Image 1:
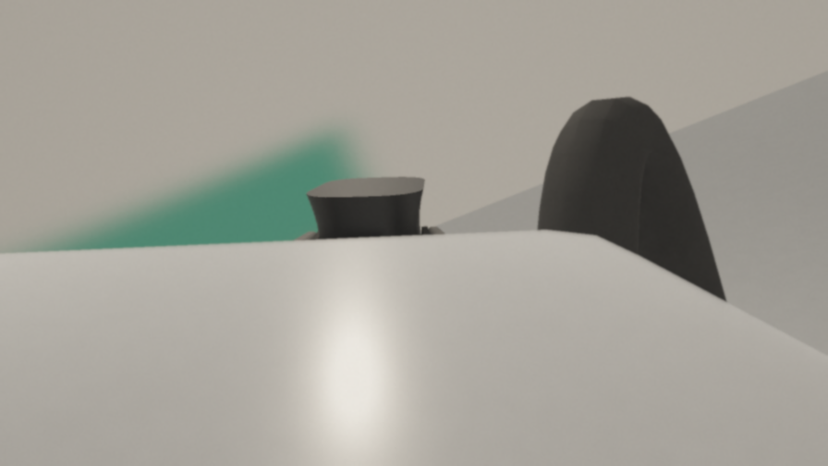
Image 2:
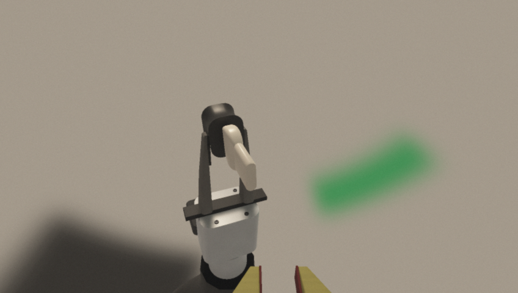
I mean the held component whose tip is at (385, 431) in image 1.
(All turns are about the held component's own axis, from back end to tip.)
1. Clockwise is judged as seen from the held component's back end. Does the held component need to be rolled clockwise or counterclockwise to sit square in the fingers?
Counterclockwise
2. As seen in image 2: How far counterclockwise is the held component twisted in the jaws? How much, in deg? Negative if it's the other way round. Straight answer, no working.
4
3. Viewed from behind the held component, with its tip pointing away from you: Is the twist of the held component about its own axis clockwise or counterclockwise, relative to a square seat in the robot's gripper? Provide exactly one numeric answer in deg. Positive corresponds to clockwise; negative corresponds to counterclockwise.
4
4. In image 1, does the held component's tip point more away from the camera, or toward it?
Away
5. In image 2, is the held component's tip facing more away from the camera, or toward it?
Toward
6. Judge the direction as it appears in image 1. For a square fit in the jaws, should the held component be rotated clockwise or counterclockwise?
Counterclockwise
